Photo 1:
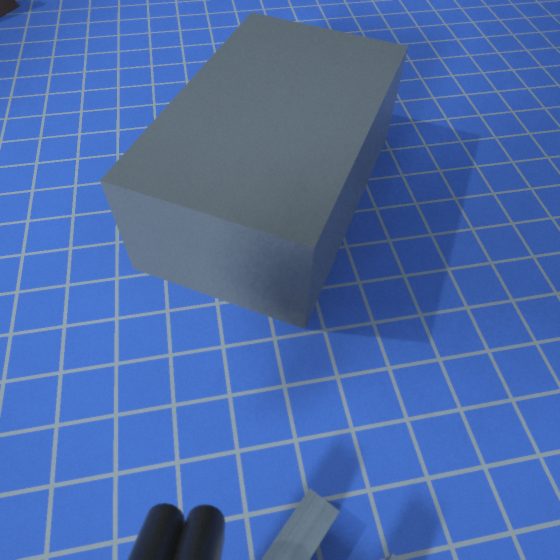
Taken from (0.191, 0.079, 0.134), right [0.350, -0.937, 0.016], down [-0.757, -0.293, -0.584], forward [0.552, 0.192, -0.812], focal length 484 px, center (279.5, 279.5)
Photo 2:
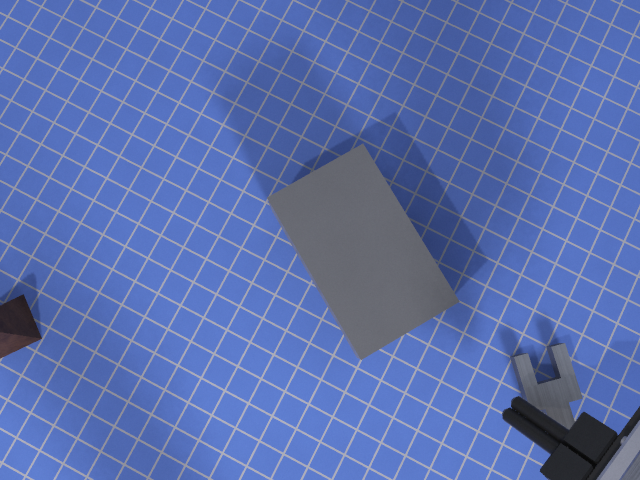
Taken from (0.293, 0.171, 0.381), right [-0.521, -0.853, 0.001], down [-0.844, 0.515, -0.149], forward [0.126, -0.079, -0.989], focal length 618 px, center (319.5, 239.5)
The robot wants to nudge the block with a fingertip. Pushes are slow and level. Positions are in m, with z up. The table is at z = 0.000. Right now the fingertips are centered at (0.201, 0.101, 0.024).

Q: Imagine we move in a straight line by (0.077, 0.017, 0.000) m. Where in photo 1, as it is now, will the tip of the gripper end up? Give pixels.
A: (252, 236)

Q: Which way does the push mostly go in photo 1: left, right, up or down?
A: up

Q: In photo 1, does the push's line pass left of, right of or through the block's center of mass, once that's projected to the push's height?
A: Through it

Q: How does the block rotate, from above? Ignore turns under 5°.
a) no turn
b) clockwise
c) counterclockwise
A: a

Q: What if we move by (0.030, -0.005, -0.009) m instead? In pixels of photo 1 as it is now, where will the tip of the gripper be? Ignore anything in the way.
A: (263, 412)

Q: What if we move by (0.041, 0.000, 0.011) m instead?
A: (260, 333)

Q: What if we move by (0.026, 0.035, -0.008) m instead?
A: (117, 372)
